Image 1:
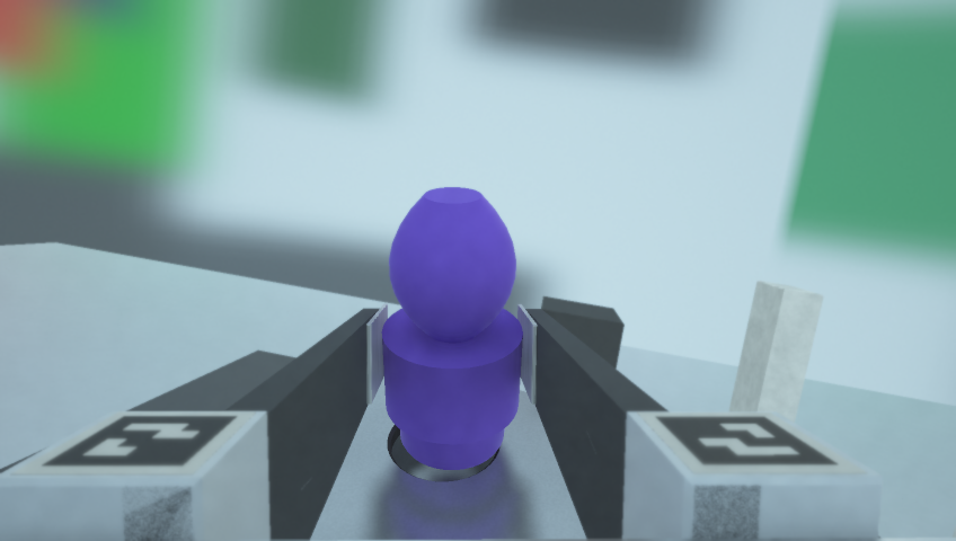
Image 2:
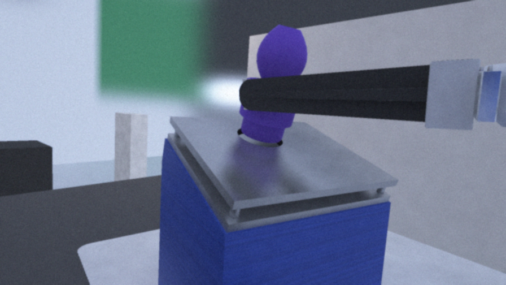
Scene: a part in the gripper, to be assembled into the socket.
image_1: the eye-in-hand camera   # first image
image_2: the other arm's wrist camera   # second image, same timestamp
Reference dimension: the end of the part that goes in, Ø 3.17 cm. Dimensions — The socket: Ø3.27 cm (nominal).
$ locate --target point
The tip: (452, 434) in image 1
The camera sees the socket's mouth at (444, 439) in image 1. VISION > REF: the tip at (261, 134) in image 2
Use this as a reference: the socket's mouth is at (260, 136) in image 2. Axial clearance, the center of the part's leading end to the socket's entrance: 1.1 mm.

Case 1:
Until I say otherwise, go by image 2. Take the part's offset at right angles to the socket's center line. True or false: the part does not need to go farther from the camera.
True

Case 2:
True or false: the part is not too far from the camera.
False

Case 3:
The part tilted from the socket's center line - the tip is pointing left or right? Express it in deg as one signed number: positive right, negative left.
0.0
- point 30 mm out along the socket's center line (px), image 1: (443, 356)
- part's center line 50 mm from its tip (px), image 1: (452, 287)
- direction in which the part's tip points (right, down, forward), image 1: [-0.01, 0.91, 0.40]
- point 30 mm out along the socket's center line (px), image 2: (270, 97)
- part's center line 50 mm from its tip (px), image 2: (279, 67)
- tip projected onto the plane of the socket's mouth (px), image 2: (260, 135)
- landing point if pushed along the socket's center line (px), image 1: (452, 437)
